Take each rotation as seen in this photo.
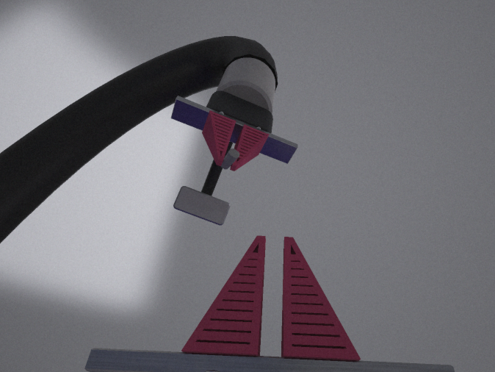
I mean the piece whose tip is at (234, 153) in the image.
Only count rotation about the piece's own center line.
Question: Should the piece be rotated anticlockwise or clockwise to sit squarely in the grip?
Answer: Anticlockwise
